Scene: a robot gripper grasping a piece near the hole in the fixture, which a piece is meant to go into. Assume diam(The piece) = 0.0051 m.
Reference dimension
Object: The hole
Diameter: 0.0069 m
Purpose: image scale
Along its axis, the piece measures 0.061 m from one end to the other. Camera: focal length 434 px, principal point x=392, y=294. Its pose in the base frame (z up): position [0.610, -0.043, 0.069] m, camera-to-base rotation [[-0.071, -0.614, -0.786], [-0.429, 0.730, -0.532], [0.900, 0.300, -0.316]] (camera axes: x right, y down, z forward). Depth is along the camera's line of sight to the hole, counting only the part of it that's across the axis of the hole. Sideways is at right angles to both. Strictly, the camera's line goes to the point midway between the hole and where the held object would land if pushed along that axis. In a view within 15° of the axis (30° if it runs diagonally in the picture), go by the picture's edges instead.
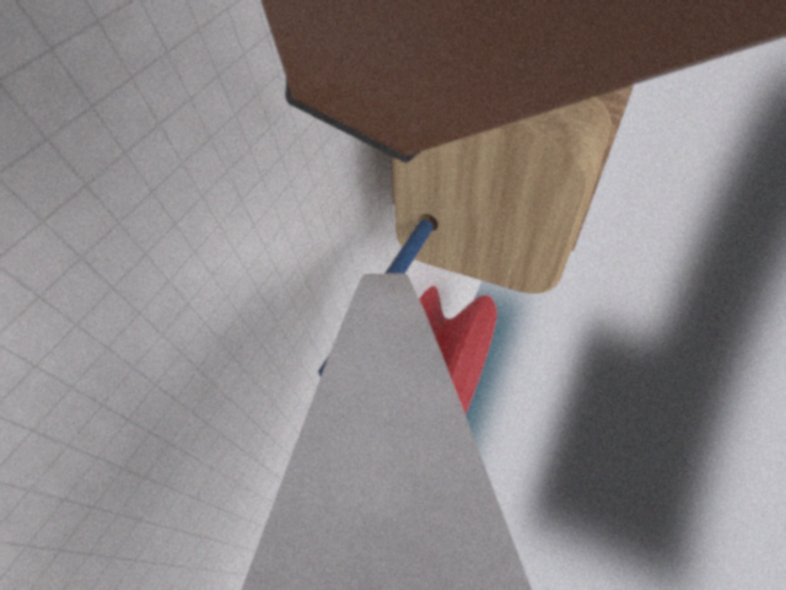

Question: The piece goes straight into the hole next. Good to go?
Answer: Yes. It's lined up and straight, so push it straight in.
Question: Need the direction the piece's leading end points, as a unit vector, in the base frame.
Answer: [-0.07, -1.00, 0.00]
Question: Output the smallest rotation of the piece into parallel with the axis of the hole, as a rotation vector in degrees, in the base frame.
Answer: [0, 0, 0]
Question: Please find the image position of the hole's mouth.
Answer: x=428, y=222
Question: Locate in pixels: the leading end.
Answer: x=426, y=225
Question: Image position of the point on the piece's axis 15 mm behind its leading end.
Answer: x=406, y=255
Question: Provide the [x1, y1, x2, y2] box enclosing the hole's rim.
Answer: [418, 213, 438, 231]
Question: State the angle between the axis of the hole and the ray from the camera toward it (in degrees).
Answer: 43.5°
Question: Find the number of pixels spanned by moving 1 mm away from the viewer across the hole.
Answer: 2.3
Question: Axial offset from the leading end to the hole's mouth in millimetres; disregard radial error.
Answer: 1.4 mm
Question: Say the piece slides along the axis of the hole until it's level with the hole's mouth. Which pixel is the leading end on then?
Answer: x=428, y=222
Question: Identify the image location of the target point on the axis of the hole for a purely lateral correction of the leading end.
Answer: x=426, y=225
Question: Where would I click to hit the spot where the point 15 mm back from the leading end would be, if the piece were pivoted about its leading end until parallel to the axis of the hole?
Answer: x=406, y=255
